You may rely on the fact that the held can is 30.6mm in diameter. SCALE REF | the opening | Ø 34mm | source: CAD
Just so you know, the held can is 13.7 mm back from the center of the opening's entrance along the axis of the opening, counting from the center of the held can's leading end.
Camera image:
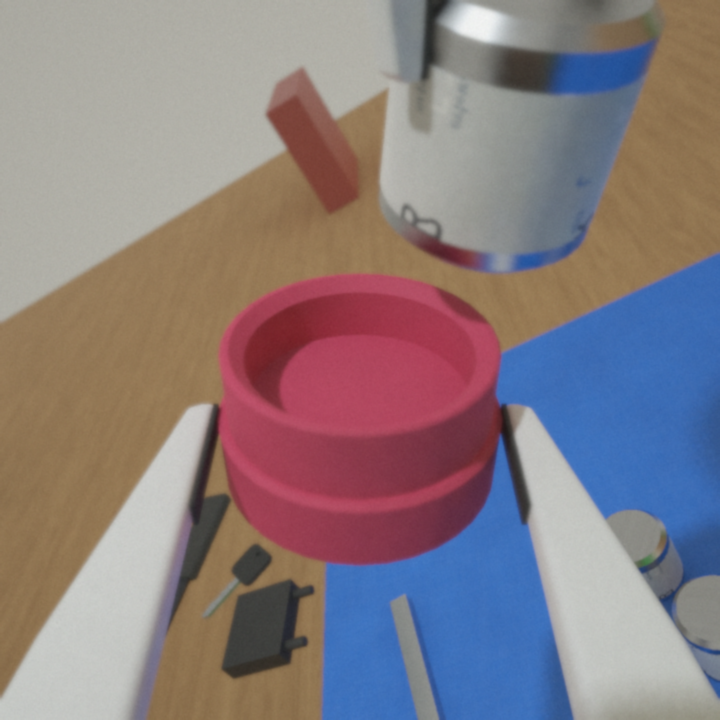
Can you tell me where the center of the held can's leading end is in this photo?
(480, 215)
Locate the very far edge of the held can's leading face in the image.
(479, 168)
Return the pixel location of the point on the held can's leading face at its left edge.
(391, 205)
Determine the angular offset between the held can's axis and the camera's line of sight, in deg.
57
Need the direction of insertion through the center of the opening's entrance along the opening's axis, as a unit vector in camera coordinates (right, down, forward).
[0.00, 0.81, 0.59]
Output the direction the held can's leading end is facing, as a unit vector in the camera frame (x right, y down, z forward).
[-0.07, 0.68, 0.73]
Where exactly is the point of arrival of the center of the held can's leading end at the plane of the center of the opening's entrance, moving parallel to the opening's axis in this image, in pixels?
(471, 295)
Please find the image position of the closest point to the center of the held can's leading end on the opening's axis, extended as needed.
(359, 254)
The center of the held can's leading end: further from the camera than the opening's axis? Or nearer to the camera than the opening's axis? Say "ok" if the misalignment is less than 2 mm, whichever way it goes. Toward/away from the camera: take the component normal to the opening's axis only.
Further
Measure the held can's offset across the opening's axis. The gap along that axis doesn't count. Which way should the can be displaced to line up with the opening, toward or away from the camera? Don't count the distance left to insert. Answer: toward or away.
toward
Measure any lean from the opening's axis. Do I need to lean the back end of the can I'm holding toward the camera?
No.
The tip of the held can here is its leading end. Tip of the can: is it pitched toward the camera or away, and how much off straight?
Away, 10°
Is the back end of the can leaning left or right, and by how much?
Right, 5°
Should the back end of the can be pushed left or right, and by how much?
Left, 5°
